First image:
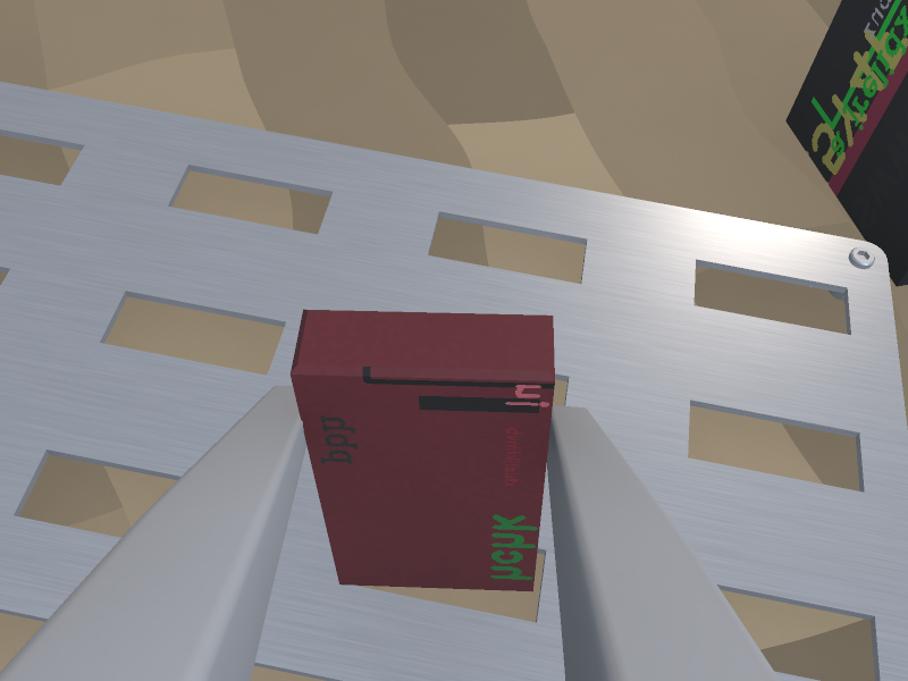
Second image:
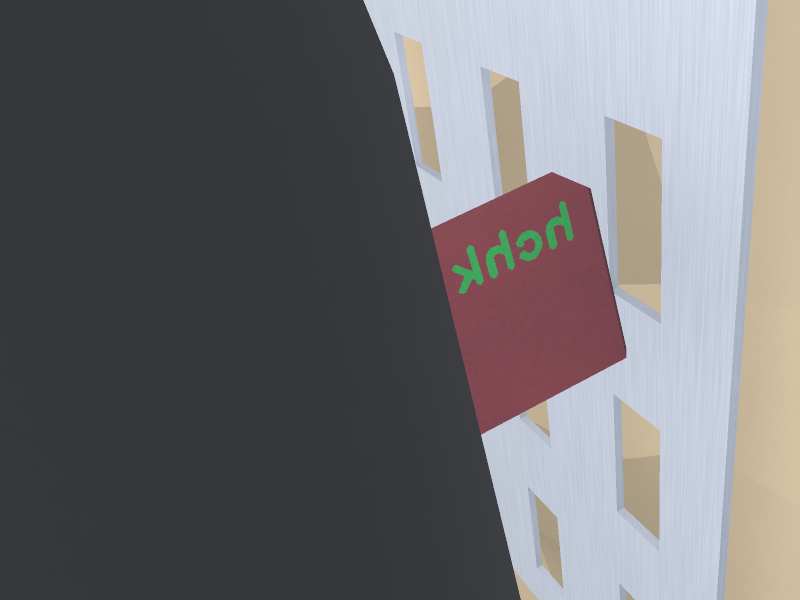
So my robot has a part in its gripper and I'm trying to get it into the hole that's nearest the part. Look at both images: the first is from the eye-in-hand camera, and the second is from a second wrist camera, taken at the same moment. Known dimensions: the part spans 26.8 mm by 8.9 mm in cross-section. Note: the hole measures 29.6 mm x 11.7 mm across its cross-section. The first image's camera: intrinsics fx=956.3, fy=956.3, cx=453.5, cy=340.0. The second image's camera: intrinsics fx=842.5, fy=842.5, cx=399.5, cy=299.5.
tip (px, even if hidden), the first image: (437, 561)
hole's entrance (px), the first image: (446, 566)
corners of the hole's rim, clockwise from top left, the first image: (360, 512), (546, 550), (536, 622), (341, 582)
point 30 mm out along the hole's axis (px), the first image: (462, 473)
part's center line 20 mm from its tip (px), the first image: (433, 486)
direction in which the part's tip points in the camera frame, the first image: [0.02, 0.65, 0.76]
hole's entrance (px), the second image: (633, 222)
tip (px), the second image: (594, 264)
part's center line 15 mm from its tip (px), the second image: (500, 311)
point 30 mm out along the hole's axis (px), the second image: (455, 299)
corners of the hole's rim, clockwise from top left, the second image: (604, 115), (662, 138), (660, 323), (609, 290)
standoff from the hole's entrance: 1.0 cm
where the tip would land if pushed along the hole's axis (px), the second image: (650, 239)
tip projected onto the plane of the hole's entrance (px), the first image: (433, 587)
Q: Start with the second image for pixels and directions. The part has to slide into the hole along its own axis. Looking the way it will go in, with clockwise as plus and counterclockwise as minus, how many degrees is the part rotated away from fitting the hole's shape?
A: -7°
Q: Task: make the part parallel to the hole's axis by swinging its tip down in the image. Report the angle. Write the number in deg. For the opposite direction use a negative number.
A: +3
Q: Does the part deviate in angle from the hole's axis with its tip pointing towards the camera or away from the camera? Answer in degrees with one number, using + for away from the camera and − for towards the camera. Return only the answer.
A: -7
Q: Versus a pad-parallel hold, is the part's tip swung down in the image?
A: no
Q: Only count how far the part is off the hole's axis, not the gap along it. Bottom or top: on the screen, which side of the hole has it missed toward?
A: bottom
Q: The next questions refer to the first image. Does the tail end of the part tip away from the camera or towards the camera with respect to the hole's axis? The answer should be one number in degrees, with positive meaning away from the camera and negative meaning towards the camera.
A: +4
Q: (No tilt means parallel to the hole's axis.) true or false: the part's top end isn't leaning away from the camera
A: false
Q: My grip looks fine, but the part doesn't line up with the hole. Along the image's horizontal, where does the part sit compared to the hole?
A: To the left of it.
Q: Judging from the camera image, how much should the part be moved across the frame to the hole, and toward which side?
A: 1 mm toward the right
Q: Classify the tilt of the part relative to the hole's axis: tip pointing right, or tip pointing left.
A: right
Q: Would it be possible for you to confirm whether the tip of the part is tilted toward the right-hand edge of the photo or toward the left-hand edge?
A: It is tilted toward the right-hand edge.
